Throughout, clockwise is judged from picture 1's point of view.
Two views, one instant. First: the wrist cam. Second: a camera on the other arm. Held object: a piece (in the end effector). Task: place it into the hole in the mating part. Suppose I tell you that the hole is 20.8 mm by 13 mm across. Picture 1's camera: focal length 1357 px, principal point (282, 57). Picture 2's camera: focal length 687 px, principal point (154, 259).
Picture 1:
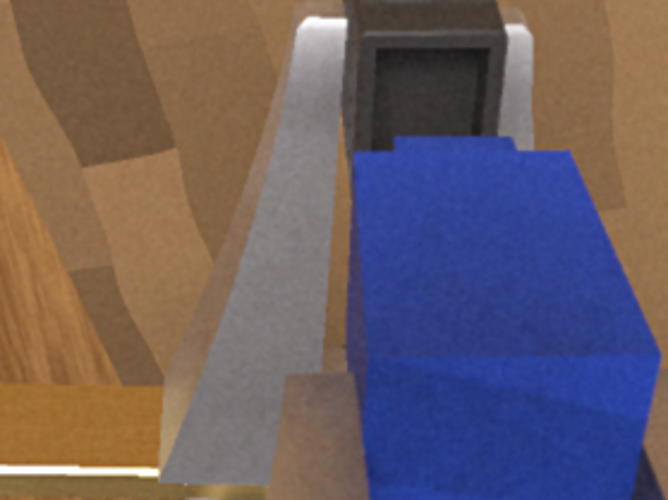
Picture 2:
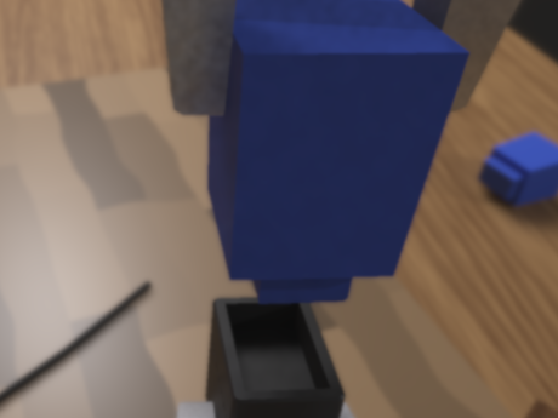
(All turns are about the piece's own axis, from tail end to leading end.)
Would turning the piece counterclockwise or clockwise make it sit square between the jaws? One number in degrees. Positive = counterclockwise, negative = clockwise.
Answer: 0
